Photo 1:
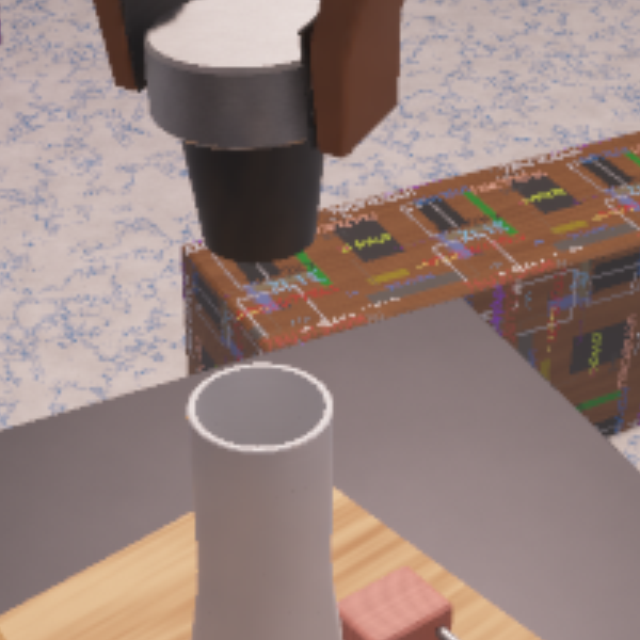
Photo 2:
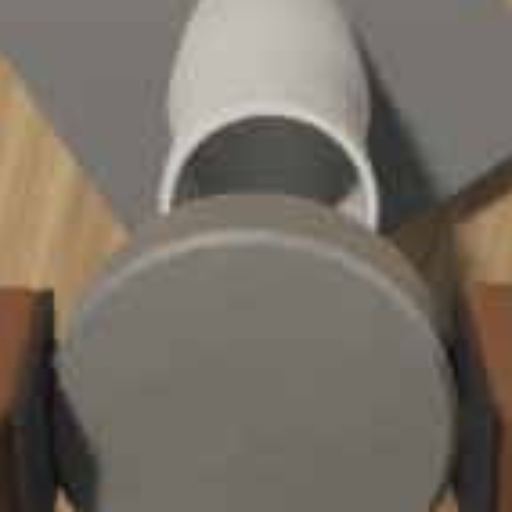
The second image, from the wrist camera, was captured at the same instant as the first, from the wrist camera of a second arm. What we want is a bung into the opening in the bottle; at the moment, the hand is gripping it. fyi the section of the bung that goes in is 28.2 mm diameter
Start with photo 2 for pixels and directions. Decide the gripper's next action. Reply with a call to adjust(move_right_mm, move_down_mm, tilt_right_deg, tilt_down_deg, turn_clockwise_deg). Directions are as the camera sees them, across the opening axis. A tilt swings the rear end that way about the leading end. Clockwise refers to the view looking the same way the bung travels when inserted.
adjust(0.0, 1.2, 2, 0, 0)
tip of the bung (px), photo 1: (259, 234)
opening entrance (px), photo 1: (260, 405)
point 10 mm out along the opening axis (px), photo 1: (259, 368)
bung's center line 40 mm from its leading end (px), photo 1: (249, 49)
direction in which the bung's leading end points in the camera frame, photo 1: [0.03, 0.83, 0.55]
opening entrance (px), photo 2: (268, 210)
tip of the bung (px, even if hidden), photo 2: (268, 291)
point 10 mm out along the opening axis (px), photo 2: (268, 228)
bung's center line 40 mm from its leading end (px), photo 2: (252, 413)
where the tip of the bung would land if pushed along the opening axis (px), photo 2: (268, 202)
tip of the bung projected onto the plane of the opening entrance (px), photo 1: (263, 402)

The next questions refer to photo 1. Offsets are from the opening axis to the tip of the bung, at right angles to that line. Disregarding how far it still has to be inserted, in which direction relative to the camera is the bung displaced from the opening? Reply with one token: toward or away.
away

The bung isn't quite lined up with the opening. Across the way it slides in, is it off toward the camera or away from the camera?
away
